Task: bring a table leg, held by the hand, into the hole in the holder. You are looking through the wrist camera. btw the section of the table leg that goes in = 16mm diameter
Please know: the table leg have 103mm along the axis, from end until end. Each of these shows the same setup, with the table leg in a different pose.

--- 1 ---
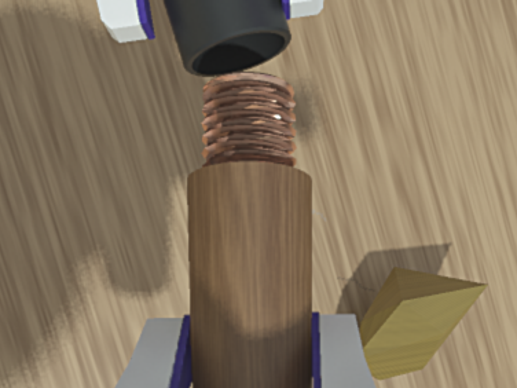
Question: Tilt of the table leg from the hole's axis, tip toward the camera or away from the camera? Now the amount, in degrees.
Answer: 7° away

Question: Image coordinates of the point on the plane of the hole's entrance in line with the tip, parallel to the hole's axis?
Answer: [237, 54]

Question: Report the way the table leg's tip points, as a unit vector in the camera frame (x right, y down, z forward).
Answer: [-0.03, -0.99, 0.12]

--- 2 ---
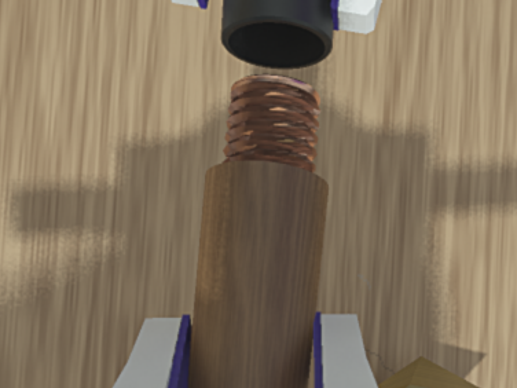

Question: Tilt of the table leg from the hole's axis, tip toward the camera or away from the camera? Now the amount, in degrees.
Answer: 1° away

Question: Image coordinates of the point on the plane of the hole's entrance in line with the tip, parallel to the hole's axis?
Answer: [278, 51]

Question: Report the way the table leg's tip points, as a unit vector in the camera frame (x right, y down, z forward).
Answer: [0.08, -0.99, 0.15]

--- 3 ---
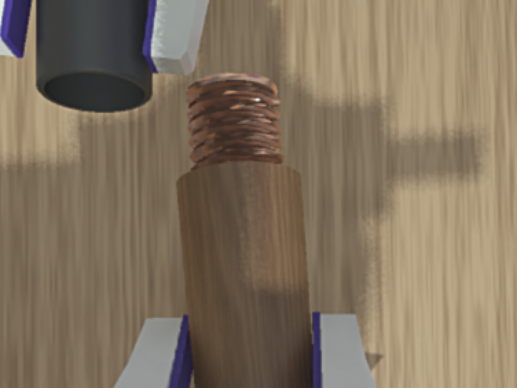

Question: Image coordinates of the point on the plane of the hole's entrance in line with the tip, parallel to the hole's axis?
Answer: [231, 87]

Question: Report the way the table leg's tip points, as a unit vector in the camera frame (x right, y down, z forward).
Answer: [-0.09, -0.99, 0.11]

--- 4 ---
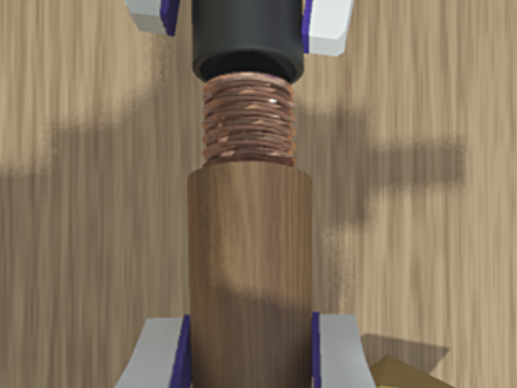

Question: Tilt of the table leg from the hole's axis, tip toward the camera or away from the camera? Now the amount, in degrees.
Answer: 0°

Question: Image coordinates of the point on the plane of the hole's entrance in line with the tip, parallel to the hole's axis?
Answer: [248, 72]

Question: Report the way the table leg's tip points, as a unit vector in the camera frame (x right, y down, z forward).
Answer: [-0.03, -0.99, 0.12]

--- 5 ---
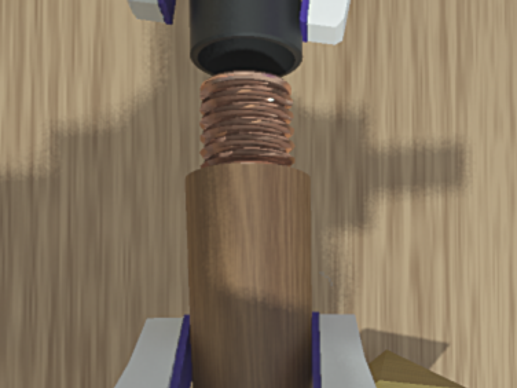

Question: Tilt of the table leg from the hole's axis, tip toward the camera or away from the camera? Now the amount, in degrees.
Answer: 2° toward

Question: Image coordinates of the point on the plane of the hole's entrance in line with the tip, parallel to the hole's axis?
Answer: [245, 59]

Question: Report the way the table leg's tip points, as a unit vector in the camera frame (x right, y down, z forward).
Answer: [-0.03, -1.00, 0.09]

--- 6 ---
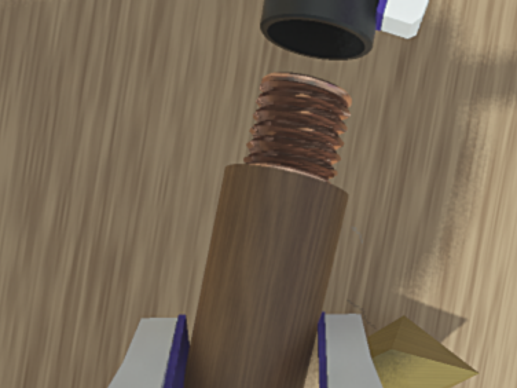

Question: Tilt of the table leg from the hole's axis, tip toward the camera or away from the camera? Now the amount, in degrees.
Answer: 0°

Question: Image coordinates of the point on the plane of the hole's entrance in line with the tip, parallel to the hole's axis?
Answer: [315, 39]

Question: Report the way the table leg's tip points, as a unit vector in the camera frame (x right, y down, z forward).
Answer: [0.21, -0.98, 0.03]

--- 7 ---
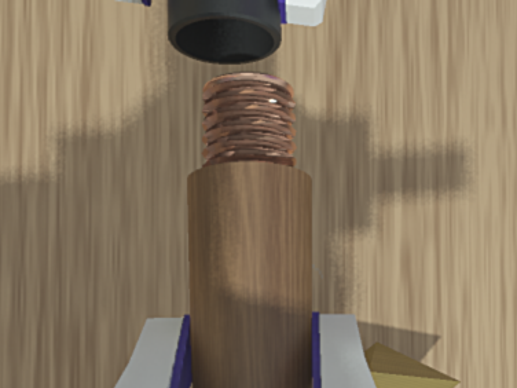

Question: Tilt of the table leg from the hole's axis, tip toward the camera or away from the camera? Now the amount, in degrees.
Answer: 0°

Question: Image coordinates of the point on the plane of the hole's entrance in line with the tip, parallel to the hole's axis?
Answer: [248, 46]

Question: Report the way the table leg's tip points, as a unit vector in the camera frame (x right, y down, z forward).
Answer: [-0.03, -0.99, 0.12]

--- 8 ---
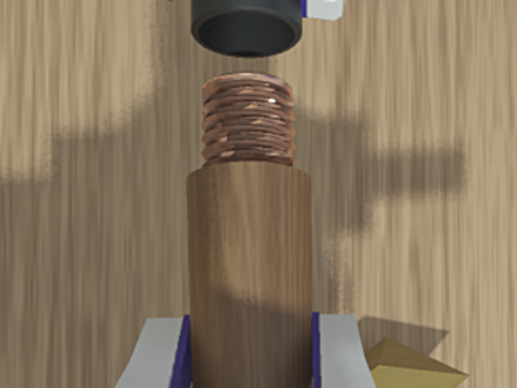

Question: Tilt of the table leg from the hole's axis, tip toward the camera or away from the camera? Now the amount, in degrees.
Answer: 0°

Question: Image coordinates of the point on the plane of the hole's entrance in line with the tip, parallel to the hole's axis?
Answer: [247, 35]

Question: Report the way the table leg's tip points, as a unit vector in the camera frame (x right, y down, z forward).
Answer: [-0.03, -0.99, 0.12]
